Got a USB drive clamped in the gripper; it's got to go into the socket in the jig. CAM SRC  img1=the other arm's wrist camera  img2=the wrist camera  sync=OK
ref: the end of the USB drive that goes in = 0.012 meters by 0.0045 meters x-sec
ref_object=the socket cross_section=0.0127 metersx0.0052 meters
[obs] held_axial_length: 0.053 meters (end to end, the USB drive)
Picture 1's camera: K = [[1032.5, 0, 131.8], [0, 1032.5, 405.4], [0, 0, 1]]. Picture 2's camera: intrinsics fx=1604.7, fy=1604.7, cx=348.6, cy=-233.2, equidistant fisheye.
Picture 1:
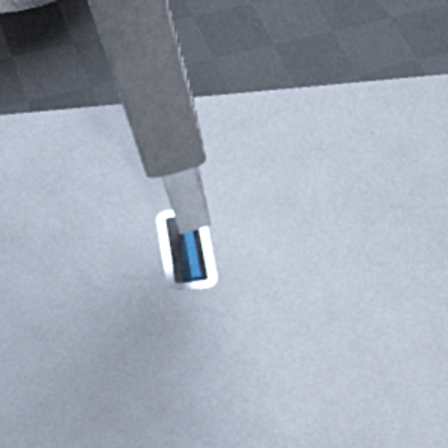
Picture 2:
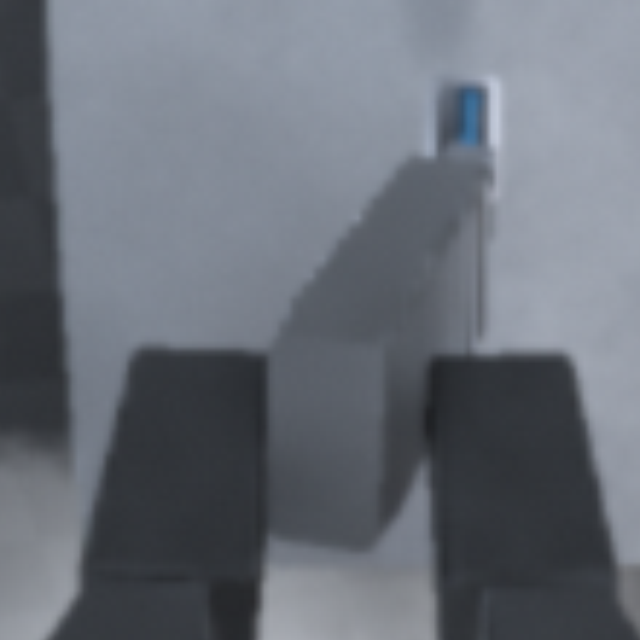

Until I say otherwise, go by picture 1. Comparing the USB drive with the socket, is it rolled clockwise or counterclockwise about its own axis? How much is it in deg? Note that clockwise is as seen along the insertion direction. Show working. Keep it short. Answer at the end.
Across its tip, its midline runs from (174, 206) to (205, 198)
Matched to the socket, that would run from (174, 206) to (205, 198)
So it's rolled about 0°
Final answer: 0 deg

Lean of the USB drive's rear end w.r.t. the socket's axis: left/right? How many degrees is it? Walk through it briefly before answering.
Tip at (190, 202)
30 mm back along its center line: (135, 16)
If it were straight, that would be at (200, 30)
The difference has a component of 66.1 px left
At about 8.58 px/mm, that's 66.1 / 8.58 = 7.7 mm
Its rear end leans asin(7.7 / 30) = 15° that way, so its tip points right
Final answer: Left, 15 deg

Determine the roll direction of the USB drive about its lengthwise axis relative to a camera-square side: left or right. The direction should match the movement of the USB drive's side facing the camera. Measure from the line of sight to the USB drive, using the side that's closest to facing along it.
Left

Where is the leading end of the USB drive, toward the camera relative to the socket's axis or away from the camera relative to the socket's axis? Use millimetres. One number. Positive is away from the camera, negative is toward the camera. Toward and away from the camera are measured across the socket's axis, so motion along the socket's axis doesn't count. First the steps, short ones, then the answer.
Picture 1: tip at (190, 202), socket at (186, 248)
Picture 2: tip at (468, 205), socket at (462, 142)
Let g be the gap along the axis, d the offset away from picture 1's camera, and s the offset to the right in picture 1
s ≈ 0.2 mm
In picture 1 it looks 6.4 mm out along the axis: 0.61 g + 0.79 d = 6.4
In picture 2 it looks 5.9 mm out along the axis: 0.42 g - 0.86 d + 0.3 s = 5.9
Solving: g = 11.8 mm, d = -1.0 mm
Final answer: -1.0

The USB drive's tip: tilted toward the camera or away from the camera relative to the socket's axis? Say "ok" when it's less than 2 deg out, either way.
Toward

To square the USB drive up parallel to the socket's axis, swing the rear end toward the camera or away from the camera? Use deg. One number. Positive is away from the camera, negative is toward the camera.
-7
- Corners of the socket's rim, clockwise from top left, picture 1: (163, 217), (197, 214), (209, 280), (174, 284)
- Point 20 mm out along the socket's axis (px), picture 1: (191, 156)
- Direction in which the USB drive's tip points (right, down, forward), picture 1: [0.26, 0.58, 0.77]
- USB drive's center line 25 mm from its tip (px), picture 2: (414, 296)
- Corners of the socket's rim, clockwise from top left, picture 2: (438, 84), (490, 84), (485, 199), (434, 199)
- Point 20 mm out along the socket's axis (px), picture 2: (474, 235)
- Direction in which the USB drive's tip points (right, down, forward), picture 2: [0.24, -0.03, 0.97]
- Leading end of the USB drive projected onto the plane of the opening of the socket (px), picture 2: (461, 152)
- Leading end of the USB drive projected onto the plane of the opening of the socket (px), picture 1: (187, 254)

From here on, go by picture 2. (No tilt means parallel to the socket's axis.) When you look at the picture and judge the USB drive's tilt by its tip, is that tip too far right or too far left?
The tip is too far right.

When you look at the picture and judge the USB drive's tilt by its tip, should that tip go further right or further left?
The tip should go further left.
